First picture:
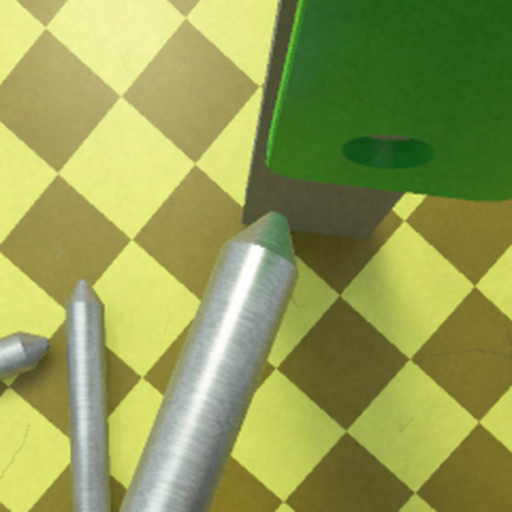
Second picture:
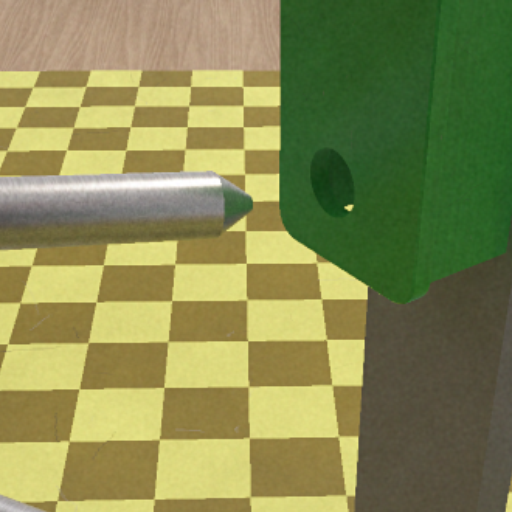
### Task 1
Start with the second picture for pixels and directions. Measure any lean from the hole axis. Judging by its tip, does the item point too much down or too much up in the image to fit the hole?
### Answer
down

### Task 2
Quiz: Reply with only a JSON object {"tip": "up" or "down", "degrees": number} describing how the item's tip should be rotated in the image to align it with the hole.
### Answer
{"tip": "up", "degrees": 13.7}

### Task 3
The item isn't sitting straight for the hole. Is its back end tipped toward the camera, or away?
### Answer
Away

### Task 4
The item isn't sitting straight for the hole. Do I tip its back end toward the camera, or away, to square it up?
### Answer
Toward

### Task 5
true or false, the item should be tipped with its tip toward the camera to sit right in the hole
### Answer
false

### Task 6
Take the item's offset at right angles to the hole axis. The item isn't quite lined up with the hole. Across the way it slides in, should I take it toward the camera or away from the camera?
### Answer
toward

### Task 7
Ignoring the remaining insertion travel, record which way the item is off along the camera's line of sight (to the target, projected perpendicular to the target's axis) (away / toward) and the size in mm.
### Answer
Away, 15.1 mm
